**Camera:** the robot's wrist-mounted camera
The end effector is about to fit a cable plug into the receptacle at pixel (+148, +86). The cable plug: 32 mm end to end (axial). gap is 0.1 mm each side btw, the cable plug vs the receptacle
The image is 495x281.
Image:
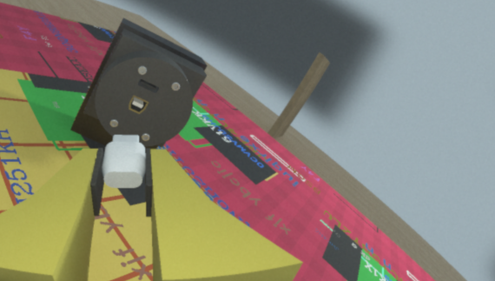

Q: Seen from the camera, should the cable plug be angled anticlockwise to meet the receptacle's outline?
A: No

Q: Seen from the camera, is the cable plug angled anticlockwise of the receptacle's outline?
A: Yes

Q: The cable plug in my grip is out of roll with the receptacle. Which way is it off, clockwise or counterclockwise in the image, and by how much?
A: Counterclockwise, by 27°.

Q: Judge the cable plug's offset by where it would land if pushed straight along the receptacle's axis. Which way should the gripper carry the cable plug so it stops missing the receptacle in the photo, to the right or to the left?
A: It should carry it to the right.

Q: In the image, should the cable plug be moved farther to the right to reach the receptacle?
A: Yes

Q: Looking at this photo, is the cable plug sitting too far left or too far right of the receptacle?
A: It's sitting too far left.

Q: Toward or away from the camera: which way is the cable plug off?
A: Away from the camera

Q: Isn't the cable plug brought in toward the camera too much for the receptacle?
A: No
